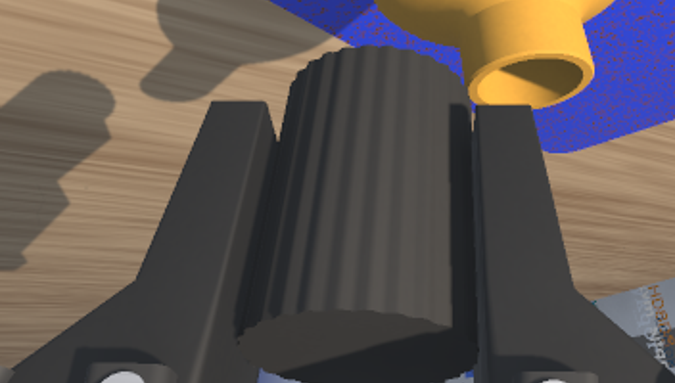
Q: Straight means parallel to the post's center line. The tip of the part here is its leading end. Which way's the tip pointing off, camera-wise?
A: Away from the camera.
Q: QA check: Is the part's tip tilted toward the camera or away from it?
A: The tip is tilted 11.4° away from the camera.
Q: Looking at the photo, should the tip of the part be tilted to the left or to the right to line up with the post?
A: To the left.
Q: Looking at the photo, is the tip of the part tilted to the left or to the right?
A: To the right.
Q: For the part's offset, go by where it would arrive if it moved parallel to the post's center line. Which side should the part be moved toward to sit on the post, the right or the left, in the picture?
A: right
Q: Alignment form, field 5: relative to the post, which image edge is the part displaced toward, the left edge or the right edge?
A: Left edge
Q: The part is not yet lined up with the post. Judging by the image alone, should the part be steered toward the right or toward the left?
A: Toward the right
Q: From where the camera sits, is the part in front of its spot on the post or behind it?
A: in front
